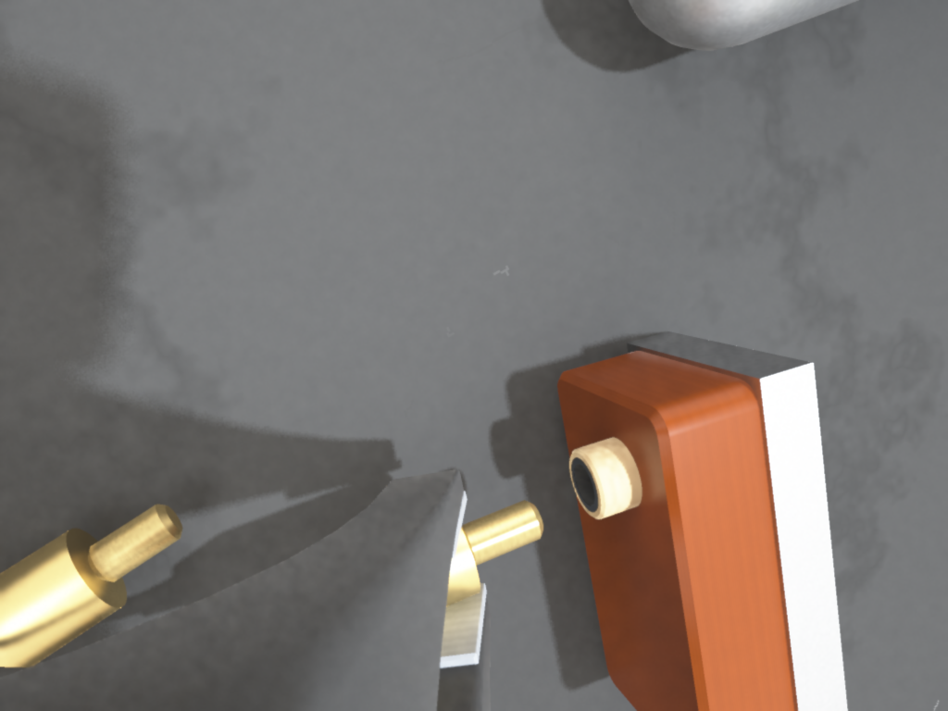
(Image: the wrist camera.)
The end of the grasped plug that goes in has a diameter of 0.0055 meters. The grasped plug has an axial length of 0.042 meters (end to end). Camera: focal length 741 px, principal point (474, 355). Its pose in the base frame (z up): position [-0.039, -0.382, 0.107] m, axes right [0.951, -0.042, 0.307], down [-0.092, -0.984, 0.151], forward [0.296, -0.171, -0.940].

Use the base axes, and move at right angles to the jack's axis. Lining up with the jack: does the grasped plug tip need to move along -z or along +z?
+z
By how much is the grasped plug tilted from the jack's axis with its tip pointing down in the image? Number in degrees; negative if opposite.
-4
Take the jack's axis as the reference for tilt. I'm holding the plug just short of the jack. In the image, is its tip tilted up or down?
Up
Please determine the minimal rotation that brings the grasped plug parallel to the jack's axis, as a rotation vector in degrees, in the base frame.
[0, 0, -4]
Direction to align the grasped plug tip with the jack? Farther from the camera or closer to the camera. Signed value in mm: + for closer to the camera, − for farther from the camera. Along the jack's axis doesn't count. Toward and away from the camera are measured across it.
+3
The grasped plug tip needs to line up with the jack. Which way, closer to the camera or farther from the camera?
closer
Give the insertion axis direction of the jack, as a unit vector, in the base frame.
[0.99, 0.16, 0.00]
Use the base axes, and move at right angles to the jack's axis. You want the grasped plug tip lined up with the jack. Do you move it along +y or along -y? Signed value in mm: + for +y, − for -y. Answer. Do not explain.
+3
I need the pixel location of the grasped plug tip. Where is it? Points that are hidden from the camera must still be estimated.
(537, 517)
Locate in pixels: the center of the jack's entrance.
(584, 484)
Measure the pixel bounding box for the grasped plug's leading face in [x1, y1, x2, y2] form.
[530, 503, 543, 530]
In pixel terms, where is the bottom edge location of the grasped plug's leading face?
(542, 530)
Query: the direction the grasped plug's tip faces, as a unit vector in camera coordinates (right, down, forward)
[0.92, -0.31, 0.25]
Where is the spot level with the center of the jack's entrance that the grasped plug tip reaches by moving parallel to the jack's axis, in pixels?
(583, 501)
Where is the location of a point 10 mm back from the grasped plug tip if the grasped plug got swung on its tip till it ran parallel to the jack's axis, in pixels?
(467, 540)
